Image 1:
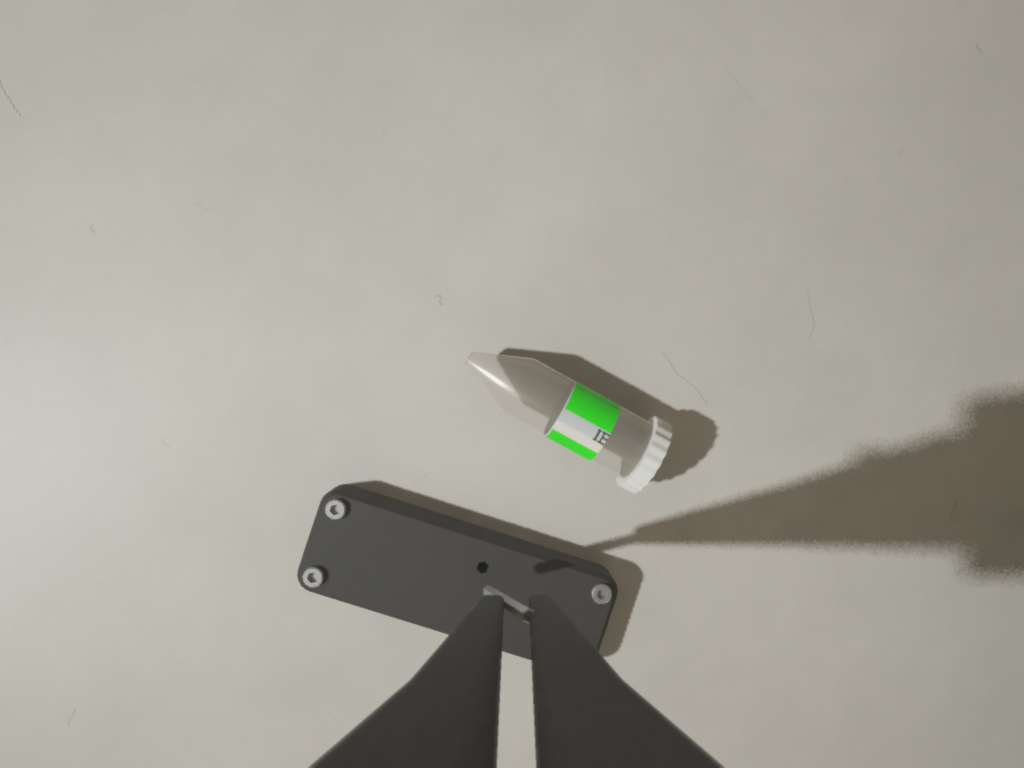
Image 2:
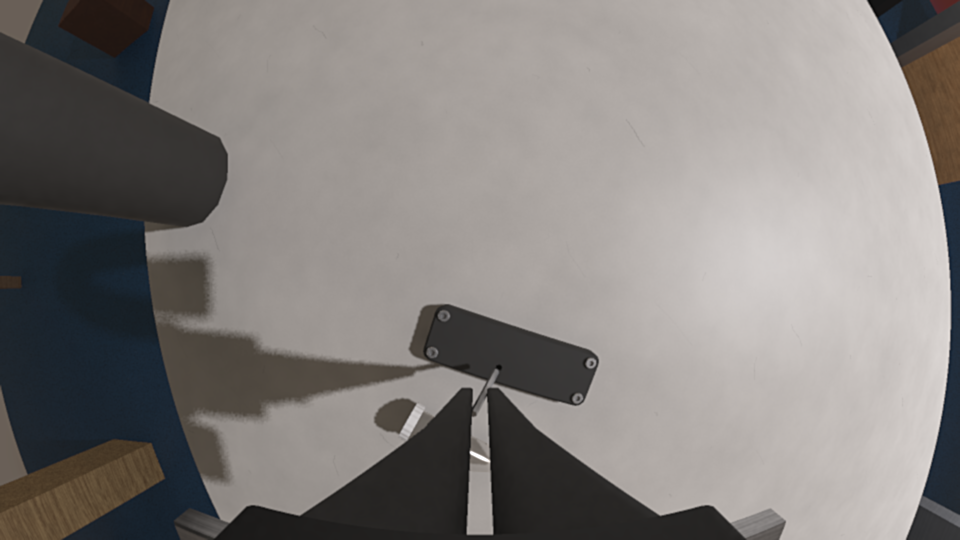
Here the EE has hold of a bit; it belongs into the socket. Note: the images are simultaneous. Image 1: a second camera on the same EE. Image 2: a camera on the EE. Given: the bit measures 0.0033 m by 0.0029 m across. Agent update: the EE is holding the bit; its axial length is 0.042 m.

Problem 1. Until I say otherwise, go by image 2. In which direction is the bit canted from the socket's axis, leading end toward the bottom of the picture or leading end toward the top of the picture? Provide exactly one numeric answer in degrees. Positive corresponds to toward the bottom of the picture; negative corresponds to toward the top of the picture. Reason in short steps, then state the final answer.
Leading end at (495, 371)
30 mm back along its center line: (480, 400)
If it were straight, that would be at (495, 389)
The difference has a component of 11.9 px toward the bottom of the picture
At about 2.19 px/mm, that's 11.9 / 2.19 = 5.4 mm
Its tail end leans asin(5.4 / 30) = 10° that way, so its leading end points toward the top of the picture
Answer: -10
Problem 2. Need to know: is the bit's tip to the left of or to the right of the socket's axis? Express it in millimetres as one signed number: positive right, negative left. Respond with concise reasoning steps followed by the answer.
Leading end at (495, 371), socket at (498, 367)
Gap along the axis ≈ 15.6 mm
Pushed straight in, it lands at (495, 364)
Its miss has a component of 3.0 px left
Scale that way ≈ 1.84 px/mm
Offset = 3.0 / 1.84 = 1.6 mm
Answer: -1.6
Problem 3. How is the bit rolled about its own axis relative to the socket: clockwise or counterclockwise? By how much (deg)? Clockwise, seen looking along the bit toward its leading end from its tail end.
Counterclockwise, 18°
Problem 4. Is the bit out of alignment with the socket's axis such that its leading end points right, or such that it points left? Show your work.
Leading end at (495, 371)
30 mm back along its center line: (480, 400)
If it were straight, that would be at (495, 389)
The difference has a component of 15.1 px left
At about 2.35 px/mm, that's 15.1 / 2.35 = 6.4 mm
Its tail end leans asin(6.4 / 30) = 12° that way, so its leading end points right
Answer: Right
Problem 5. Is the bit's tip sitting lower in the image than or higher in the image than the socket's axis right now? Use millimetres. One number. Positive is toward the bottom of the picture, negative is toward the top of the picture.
-2.0
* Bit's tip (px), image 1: (488, 590)
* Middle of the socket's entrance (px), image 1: (482, 567)
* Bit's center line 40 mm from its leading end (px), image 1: (527, 614)
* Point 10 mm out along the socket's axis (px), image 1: (482, 577)
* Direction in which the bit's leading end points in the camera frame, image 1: [-0.26, 0.17, 0.95]
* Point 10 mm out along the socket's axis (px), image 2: (498, 372)
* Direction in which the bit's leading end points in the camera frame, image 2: [0.26, -0.17, 0.95]
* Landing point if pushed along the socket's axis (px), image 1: (488, 574)
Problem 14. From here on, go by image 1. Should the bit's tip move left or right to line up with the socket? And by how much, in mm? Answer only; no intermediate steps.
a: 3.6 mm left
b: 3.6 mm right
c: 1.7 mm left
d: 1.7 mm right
c
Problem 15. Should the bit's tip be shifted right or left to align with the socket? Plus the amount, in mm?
Left, 1.7 mm
